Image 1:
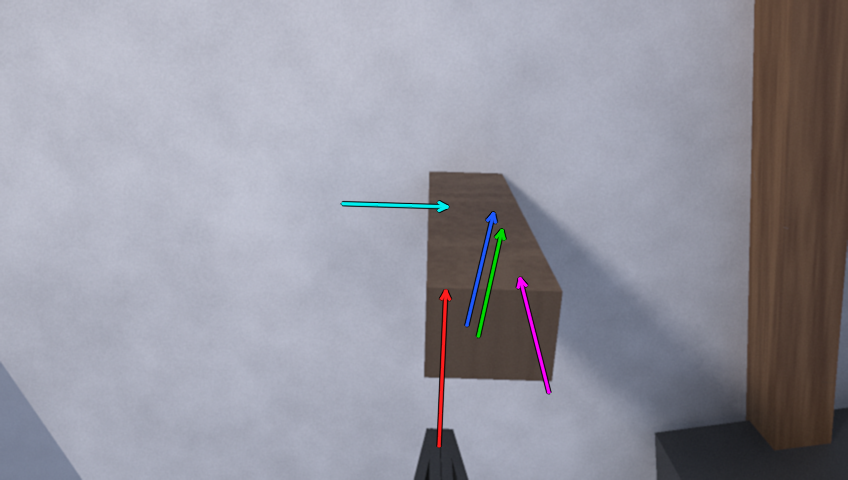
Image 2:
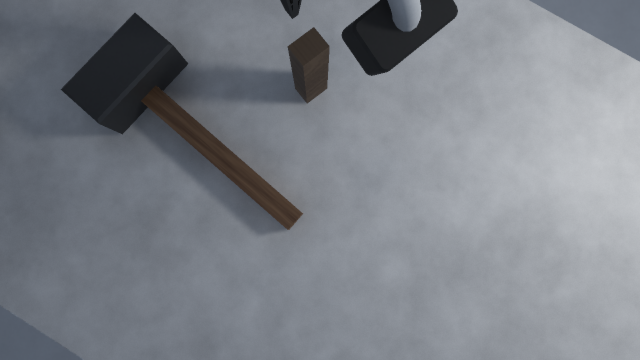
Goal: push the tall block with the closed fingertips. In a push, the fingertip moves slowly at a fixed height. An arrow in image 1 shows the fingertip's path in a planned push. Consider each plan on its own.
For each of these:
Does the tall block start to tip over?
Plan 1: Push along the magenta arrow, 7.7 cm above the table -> Yes
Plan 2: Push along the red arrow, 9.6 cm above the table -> Yes
